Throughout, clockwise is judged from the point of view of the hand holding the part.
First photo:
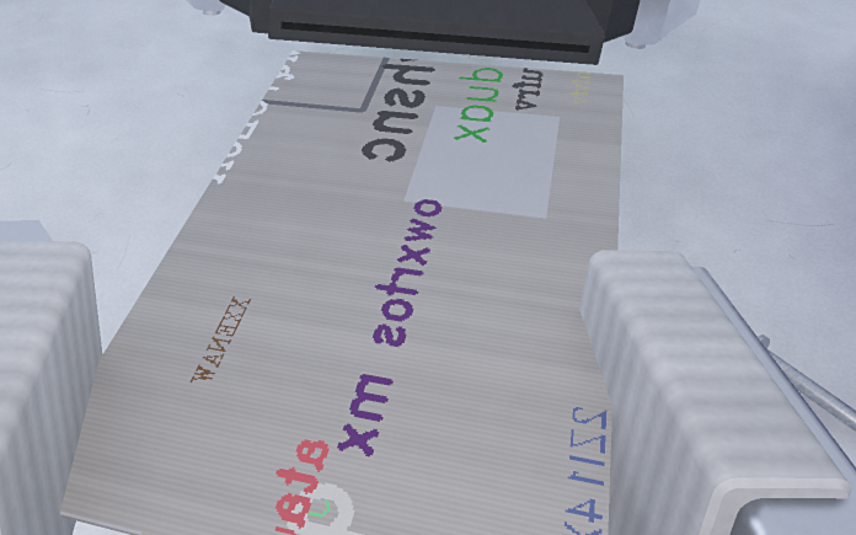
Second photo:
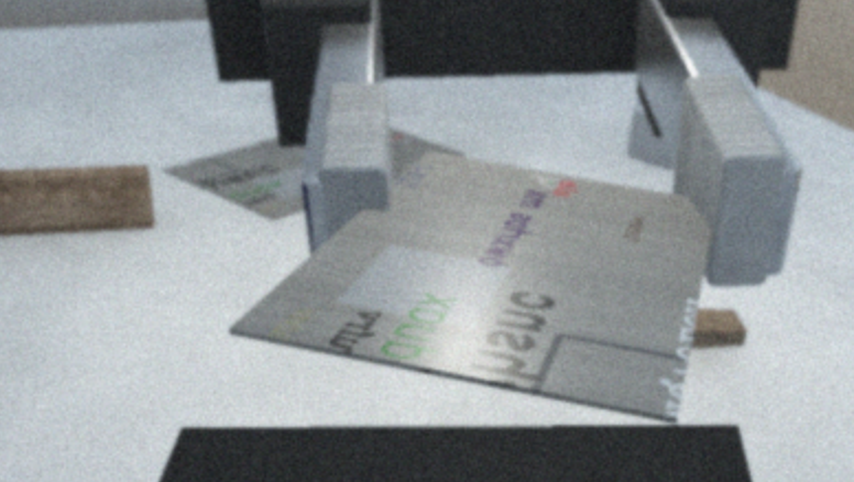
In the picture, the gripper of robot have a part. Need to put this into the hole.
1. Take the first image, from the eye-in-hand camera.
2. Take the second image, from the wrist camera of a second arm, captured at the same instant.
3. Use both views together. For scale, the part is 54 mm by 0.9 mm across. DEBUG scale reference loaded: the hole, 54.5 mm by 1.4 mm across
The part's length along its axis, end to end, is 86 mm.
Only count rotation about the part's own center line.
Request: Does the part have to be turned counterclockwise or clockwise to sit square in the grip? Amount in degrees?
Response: Clockwise, 7°
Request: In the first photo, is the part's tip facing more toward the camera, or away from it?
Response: Away
